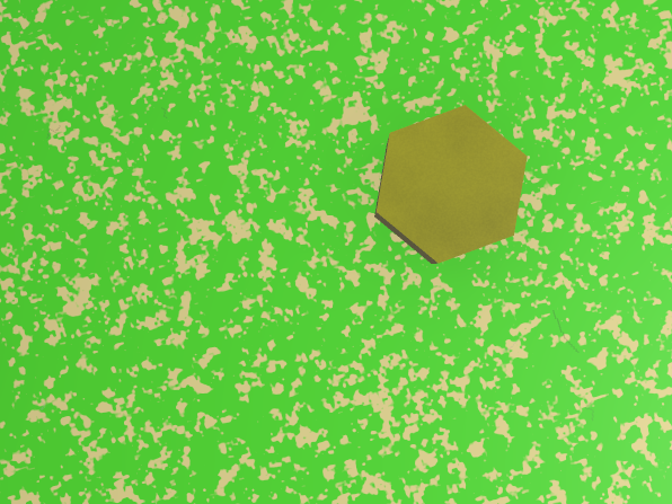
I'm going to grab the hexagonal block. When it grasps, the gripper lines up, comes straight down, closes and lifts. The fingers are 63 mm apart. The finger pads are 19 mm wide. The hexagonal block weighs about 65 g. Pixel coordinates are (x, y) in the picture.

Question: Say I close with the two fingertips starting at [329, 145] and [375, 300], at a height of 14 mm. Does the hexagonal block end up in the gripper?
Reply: No
